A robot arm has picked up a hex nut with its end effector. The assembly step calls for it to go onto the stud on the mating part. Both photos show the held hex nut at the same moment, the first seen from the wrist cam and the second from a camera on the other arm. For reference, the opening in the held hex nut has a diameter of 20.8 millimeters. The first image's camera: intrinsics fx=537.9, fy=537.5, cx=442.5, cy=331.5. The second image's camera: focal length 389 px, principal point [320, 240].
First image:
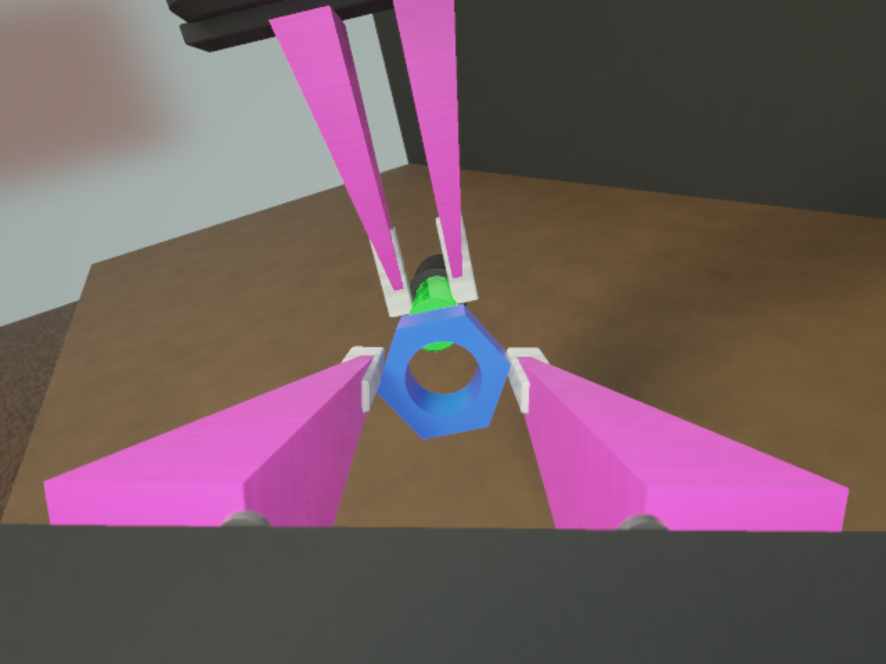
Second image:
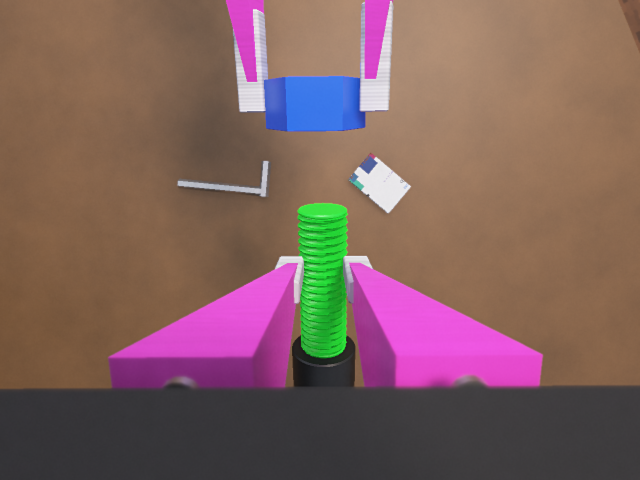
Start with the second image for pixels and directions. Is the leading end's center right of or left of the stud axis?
left

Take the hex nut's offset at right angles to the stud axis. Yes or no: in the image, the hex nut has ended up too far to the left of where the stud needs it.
Yes

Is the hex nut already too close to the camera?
No

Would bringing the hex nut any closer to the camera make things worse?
No
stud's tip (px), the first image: [434, 325]
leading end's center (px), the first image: [443, 361]
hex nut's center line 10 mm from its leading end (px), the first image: [443, 371]
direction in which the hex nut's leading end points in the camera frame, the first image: [0.01, -0.23, 0.97]
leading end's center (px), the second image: [315, 128]
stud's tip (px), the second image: [322, 208]
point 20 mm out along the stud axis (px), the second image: [321, 156]
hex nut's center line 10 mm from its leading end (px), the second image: [315, 100]
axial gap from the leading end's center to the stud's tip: 29.7 mm
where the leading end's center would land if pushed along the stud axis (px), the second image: [316, 205]
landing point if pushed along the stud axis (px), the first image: [444, 337]

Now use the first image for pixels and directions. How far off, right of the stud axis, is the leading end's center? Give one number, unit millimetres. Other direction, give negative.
3.2
